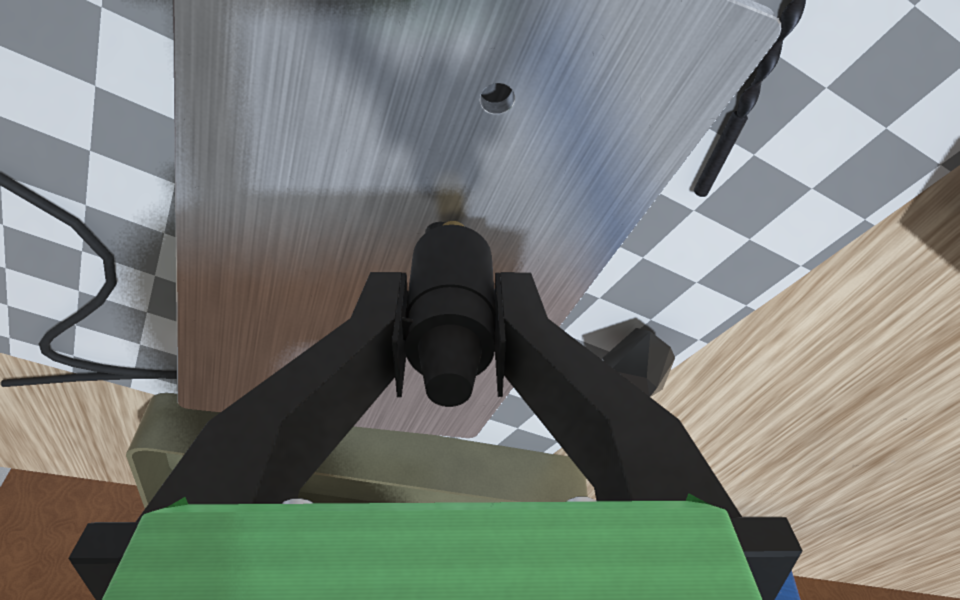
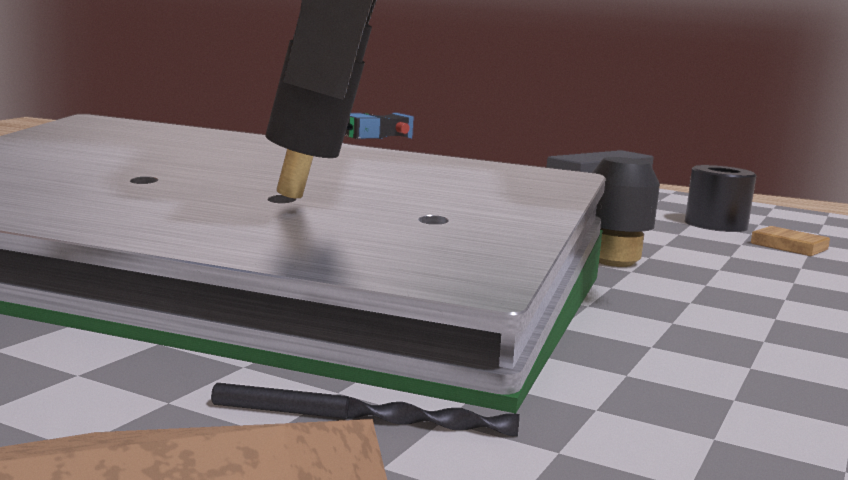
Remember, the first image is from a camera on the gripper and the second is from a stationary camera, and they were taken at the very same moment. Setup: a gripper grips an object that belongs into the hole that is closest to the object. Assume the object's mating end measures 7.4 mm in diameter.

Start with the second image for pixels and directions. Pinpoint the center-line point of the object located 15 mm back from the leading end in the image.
(303, 141)

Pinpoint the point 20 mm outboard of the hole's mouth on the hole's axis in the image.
(280, 128)

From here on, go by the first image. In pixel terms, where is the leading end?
(453, 232)

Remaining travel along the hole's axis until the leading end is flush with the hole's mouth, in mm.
2.7 mm

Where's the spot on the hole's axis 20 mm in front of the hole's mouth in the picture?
(441, 286)

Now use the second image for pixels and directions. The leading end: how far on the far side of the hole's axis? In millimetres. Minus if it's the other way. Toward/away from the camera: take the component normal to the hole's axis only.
-4.0

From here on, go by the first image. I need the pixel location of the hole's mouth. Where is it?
(439, 232)

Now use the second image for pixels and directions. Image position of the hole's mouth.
(281, 199)

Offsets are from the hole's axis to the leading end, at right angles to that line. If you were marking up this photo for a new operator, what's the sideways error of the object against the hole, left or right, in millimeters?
Right, 2.0 mm

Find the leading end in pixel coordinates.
(289, 193)

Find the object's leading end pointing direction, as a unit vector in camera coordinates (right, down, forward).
[-0.29, 0.92, 0.27]

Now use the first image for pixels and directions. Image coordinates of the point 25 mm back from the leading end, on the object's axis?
(451, 283)

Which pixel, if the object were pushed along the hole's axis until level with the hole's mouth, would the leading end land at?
(452, 225)

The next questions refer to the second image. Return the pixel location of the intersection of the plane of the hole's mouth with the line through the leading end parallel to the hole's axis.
(289, 203)

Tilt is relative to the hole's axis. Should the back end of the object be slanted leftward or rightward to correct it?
It should be slanted leftward.

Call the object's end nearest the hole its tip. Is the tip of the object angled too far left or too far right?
Too far left
